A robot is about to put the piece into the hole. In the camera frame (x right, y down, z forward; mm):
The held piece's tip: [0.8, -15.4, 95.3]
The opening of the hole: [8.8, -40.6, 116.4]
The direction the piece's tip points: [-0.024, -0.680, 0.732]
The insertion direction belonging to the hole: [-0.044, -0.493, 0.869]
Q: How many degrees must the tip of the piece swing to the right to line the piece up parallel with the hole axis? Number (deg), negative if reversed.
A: -1
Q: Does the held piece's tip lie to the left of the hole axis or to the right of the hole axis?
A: left
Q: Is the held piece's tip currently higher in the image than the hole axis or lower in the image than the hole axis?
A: lower
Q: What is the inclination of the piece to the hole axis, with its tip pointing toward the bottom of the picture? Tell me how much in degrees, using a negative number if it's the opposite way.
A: -13
